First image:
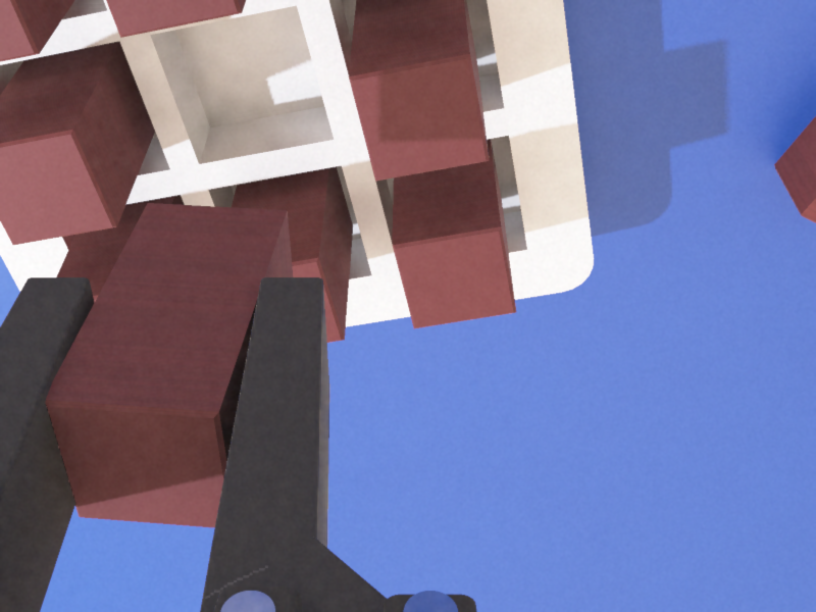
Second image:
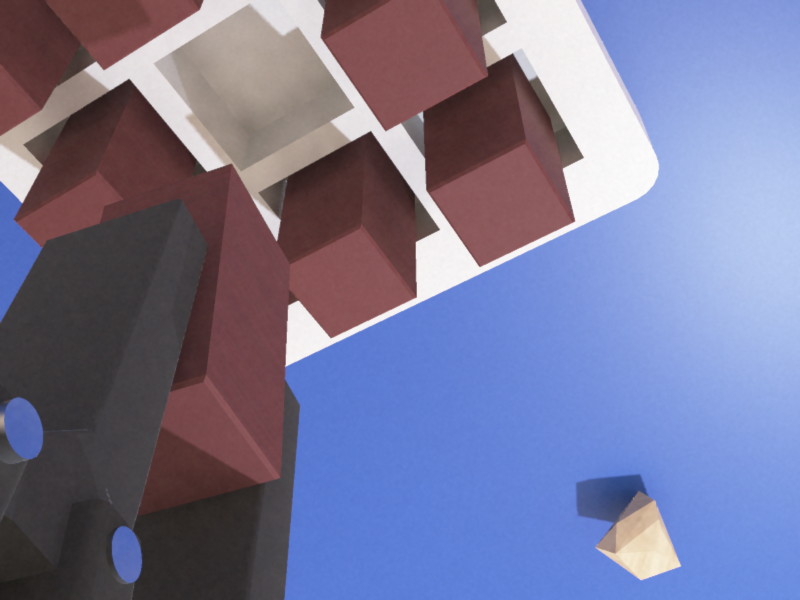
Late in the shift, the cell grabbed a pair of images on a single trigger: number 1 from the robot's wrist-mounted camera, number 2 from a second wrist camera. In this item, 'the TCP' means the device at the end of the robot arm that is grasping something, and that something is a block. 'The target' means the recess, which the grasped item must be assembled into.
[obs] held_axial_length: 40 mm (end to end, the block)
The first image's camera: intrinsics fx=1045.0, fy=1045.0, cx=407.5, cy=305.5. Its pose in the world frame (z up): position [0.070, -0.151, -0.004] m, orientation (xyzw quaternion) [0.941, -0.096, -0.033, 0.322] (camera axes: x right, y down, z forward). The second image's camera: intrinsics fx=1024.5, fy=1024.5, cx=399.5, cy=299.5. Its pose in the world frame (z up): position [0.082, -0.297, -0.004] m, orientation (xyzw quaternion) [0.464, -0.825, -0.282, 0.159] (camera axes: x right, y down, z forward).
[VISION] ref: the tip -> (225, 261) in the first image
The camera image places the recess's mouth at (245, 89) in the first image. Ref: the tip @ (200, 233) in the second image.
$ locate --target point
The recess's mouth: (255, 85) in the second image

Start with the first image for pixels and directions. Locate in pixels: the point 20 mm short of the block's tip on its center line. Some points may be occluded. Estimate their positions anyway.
(189, 354)

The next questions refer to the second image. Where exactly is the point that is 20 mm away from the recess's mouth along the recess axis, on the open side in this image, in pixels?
(242, 137)

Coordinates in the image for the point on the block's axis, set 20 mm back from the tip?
(185, 331)

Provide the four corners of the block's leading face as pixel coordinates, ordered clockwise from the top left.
(110, 205), (230, 165), (285, 260), (173, 295)

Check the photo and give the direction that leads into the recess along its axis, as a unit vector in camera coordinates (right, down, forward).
[0.00, -0.61, 0.79]

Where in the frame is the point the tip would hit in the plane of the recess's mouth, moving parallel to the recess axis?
(246, 67)

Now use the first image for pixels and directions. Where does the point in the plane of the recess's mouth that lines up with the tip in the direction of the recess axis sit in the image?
(267, 88)

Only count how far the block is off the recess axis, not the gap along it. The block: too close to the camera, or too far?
Too close

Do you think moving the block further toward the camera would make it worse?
Yes

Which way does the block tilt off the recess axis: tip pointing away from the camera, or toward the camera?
Toward

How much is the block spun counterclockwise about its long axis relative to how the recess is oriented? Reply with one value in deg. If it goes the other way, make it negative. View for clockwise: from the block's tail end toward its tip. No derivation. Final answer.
-11.6

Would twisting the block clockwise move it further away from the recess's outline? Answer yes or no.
Yes

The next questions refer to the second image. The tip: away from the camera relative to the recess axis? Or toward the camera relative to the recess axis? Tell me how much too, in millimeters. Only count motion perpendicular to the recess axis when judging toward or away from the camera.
3 mm toward

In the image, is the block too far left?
Yes
